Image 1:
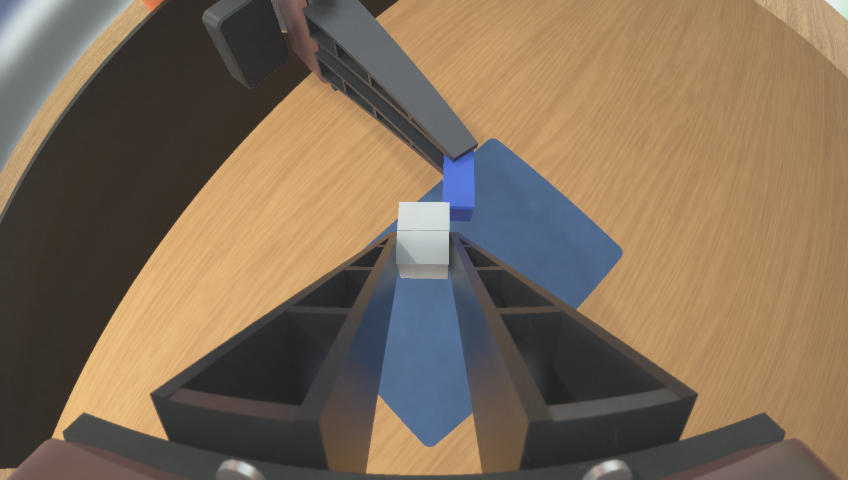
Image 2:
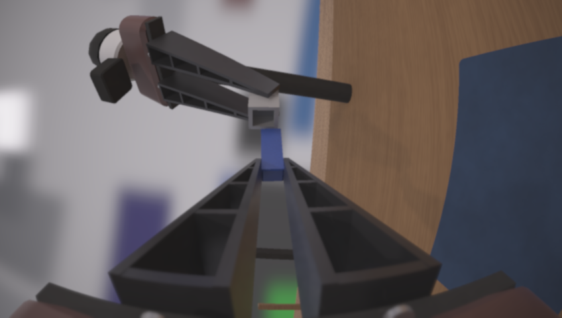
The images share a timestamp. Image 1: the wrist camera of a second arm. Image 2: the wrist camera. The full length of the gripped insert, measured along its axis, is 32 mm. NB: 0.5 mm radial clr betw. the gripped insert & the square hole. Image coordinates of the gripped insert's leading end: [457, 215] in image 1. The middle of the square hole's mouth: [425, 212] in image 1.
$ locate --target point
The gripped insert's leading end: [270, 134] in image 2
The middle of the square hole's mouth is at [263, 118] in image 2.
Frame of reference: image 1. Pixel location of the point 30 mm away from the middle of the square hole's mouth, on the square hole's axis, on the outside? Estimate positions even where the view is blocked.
[427, 149]
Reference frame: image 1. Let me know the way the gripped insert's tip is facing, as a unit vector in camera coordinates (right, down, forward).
[-0.06, 0.92, -0.38]
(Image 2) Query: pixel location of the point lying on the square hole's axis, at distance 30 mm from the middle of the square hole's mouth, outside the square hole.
[263, 156]
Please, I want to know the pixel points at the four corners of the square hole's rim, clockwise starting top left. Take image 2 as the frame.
[252, 110], [275, 110], [273, 126], [252, 126]
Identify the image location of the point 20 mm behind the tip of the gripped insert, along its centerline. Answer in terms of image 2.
[271, 159]
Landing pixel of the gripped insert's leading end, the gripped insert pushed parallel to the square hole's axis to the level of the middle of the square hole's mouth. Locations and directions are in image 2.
[270, 132]
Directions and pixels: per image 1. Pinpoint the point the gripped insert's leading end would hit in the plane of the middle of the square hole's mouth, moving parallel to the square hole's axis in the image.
[457, 218]
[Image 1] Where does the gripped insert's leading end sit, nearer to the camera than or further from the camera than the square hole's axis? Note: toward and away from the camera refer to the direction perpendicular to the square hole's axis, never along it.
Further
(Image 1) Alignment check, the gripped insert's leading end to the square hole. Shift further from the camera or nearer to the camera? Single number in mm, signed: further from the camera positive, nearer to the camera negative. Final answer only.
-4.8
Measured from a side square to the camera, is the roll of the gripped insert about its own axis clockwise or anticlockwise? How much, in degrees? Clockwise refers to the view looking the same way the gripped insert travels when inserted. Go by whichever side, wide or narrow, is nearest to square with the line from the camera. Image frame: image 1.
3.1° anticlockwise
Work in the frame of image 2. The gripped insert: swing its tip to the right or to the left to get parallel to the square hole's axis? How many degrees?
1.2° right
